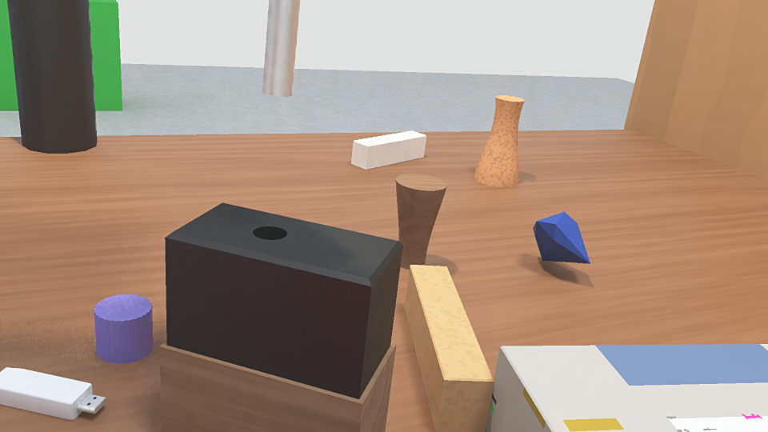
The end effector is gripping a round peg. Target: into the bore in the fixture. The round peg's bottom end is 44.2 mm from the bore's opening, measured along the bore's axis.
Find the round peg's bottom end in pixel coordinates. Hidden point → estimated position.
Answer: x=277, y=93
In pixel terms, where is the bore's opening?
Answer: x=270, y=232
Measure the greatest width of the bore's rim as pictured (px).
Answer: 35 px
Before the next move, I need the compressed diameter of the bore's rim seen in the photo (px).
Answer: 13 px
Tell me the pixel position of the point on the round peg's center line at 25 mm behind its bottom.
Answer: x=284, y=6
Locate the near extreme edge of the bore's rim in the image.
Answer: x=269, y=239
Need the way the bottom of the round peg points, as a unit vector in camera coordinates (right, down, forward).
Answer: [-0.13, 0.94, 0.31]
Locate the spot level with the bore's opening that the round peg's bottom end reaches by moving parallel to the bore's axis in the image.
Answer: x=270, y=229
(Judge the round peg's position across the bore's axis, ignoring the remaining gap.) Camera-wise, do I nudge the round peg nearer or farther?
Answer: nearer
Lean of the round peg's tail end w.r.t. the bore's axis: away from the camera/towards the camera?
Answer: away
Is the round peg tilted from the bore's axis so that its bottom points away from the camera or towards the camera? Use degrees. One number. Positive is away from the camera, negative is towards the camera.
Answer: -3.0
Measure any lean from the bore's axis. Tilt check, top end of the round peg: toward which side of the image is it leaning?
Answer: Right
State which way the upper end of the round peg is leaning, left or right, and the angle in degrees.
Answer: Right, 2.0 degrees
